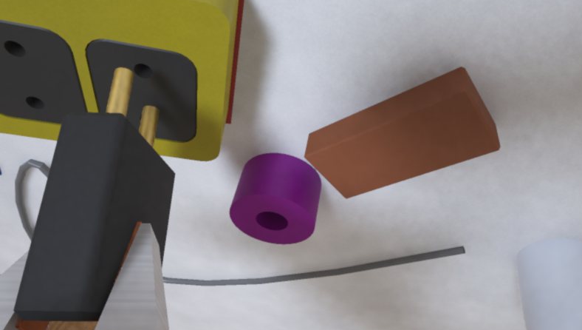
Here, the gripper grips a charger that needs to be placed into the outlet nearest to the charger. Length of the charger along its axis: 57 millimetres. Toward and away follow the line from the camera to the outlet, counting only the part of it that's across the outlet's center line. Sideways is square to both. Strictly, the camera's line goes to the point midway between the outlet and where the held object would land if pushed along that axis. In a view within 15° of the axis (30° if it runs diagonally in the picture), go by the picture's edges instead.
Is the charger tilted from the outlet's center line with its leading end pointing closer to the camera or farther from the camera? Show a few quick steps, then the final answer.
If it were straight, the charger would be seen about 45° from end-on
It's seen about 62° from end-on
Its tail end leans 62 - 45 = 17° farther from the camera, so its leading end points closer to the camera
Answer: Closer
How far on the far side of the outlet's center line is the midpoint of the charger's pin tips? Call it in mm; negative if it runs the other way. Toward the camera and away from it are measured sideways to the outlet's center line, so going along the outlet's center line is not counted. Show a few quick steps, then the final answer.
Leading end at [139, 90], outlet at [146, 97]
Gap along the axis ≈ 5.0 mm
Pushed straight in, it lands at [144, 78]
Its miss has a component of 16.3 px closer to the camera
Scale that way ≈ 2.53 px/mm
Offset = 16.3 / 2.53 = 6.4 mm
Answer: -6.4
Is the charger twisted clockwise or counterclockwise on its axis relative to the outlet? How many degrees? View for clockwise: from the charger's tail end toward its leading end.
Counterclockwise, 12 degrees
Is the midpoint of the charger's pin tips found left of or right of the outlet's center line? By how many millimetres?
Left, 2.2 mm
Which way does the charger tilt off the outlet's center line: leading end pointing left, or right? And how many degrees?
Left, 9 degrees
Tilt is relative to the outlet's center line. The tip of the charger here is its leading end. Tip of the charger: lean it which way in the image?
Right
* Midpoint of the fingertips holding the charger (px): [111, 231]
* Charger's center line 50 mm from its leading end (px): [102, 286]
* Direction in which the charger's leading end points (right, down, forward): [0.01, -0.93, 0.36]
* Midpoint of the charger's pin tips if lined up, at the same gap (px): [141, 109]
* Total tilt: 19 degrees
